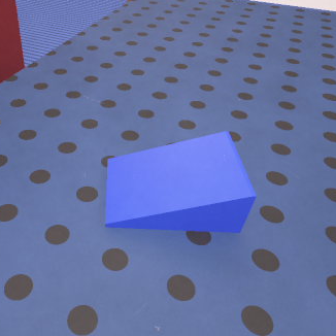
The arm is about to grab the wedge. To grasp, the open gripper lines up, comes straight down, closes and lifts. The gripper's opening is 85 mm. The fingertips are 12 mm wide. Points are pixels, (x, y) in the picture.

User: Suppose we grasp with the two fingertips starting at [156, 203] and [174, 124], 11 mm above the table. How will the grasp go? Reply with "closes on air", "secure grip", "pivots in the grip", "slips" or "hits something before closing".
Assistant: hits something before closing
